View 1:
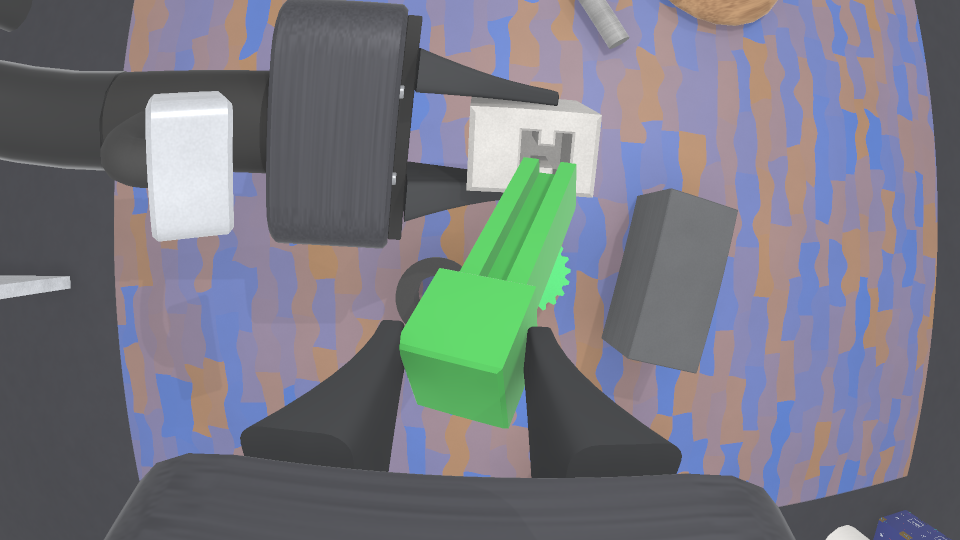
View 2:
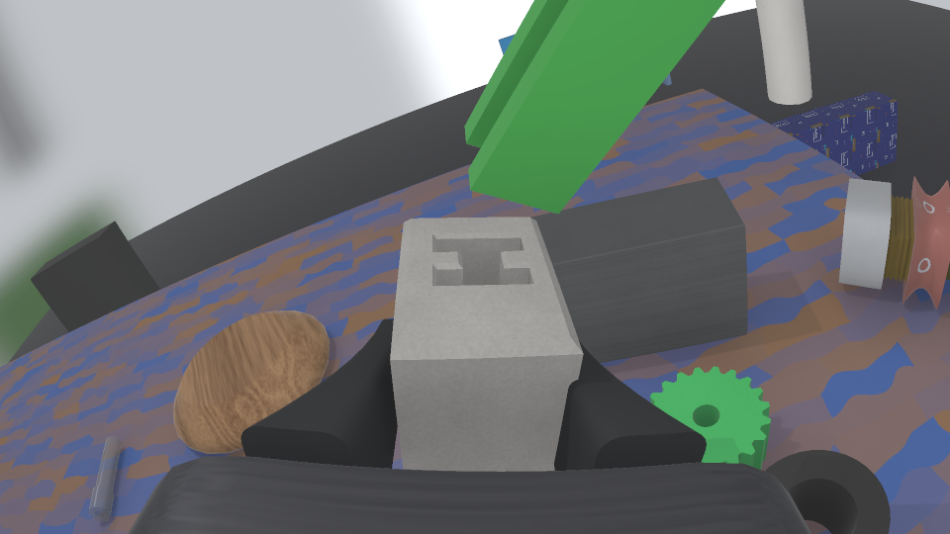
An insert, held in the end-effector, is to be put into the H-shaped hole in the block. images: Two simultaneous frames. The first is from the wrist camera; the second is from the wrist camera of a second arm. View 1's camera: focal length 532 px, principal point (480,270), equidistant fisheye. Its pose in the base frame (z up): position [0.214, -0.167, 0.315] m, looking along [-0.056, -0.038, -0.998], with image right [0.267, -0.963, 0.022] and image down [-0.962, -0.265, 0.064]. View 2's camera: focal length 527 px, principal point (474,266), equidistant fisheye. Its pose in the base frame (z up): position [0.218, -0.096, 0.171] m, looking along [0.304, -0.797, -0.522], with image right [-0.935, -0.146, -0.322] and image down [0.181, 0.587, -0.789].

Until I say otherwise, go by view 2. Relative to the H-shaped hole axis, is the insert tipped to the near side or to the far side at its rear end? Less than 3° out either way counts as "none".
Near side
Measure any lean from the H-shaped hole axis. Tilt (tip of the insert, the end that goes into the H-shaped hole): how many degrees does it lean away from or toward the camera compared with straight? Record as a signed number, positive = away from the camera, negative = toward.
18°
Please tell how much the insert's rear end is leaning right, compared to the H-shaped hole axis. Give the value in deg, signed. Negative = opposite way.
+24
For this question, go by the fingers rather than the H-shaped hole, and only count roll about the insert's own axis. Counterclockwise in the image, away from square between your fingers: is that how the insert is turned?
Yes
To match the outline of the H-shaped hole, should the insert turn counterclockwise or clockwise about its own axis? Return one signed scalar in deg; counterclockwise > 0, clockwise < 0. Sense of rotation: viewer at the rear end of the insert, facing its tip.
-5
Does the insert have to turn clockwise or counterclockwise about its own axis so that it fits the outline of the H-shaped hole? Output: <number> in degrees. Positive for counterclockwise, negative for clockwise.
-5
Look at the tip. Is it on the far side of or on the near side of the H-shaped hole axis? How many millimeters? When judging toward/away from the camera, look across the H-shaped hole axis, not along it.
Far side, 0.4 mm
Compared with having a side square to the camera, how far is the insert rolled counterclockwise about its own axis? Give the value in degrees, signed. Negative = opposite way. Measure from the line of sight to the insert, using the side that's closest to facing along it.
+28
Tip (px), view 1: (550,181)
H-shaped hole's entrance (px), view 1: (545,157)
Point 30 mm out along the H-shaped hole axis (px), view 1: (556,175)
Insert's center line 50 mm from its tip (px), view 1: (505,279)
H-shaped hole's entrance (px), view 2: (482,256)
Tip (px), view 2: (509,170)
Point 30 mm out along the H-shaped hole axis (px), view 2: (486,121)
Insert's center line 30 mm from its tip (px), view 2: (588,49)
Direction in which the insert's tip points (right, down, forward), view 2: [-0.40, 0.57, 0.72]
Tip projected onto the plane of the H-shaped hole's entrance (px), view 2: (504,256)
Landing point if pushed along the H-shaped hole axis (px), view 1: (544,169)
